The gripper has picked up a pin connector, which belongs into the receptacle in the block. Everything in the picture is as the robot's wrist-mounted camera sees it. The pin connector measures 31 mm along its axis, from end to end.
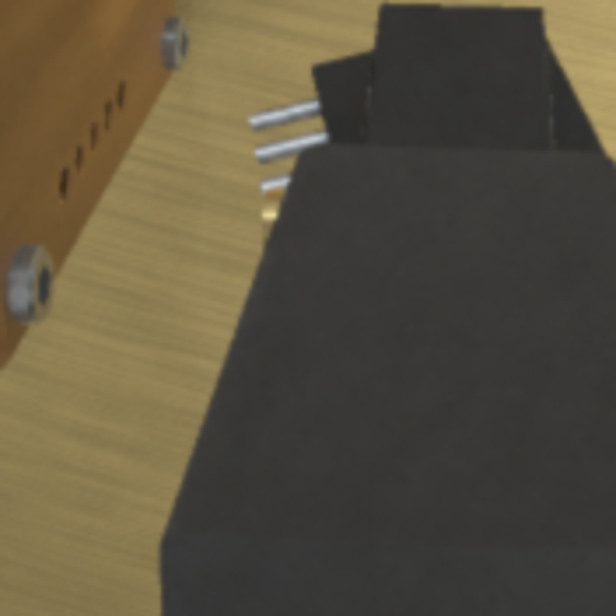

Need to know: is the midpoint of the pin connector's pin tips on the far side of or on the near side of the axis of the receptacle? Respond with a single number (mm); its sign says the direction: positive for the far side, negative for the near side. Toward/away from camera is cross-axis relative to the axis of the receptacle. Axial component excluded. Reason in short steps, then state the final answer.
Leading end at [263, 189], receptacle at [95, 136]
Gap along the axis ≈ 16.8 mm
Pushed straight in, it lands at [91, 177]
Its miss has a component of 1.7 px to the near side
Scale that way ≈ 2.82 px/mm
Offset = 1.7 / 2.82 = 0.6 mm
So: -0.6
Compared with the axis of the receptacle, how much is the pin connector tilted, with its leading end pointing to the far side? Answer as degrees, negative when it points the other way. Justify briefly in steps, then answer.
If it were straight, the pin connector would be seen about 82° from end-on
It's seen about 86° from end-on
Its tail end leans 86 - 82 = 4° to the far side, so its leading end points to the near side
So: -4
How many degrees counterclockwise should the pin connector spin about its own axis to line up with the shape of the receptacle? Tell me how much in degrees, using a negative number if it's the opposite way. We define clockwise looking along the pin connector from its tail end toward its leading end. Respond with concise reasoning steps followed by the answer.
Across its leading end, its midline runs from [260, 182] to [265, 197]
Matched to the receptacle, that would run from [260, 180] to [266, 198]
So it's rolled about 15° counterclockwise
So: -15
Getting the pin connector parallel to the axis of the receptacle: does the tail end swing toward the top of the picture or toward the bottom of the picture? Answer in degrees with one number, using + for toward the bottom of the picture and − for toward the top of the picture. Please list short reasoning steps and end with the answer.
Leading end at [263, 189]
30 mm back along its center line: [568, 108]
If it were straight, that would be at [583, 200]
The difference has a component of 92.7 px toward the top of the picture
At about 10.46 px/mm, that's 92.7 / 10.46 = 8.9 mm
Its tail end leans asin(8.9 / 30) = 17° that way, so its leading end points toward the bottom of the picture
So: +17
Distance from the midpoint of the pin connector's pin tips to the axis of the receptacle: 4.0 mm
